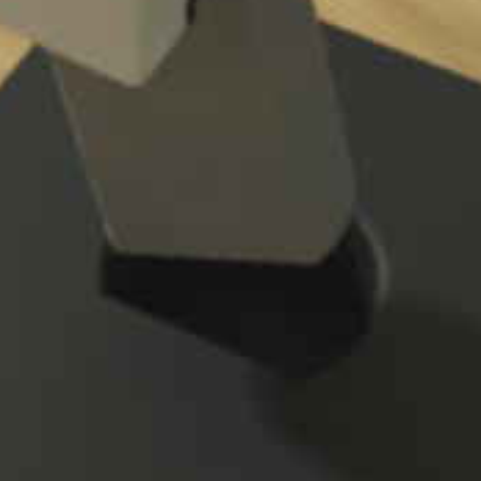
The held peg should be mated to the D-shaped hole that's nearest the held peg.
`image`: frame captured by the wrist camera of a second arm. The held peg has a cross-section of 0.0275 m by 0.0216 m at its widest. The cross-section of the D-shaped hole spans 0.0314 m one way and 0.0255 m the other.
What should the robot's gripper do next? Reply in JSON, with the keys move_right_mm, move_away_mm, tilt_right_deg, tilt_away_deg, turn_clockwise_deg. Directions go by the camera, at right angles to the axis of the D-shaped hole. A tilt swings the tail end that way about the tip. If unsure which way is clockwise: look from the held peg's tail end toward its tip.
{"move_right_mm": 1.3, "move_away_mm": 2.7, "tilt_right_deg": 11, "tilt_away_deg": -4, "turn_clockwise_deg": 15}
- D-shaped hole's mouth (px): (243,272)
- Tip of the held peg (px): (231,204)
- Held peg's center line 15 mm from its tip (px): (204,108)
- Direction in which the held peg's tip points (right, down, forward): [0.19, 0.72, 0.67]
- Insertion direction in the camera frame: [0.00, 0.69, 0.73]
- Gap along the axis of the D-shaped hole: 15.4 mm
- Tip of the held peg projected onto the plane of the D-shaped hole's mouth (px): (231,290)
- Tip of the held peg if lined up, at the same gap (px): (243,185)
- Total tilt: 11°
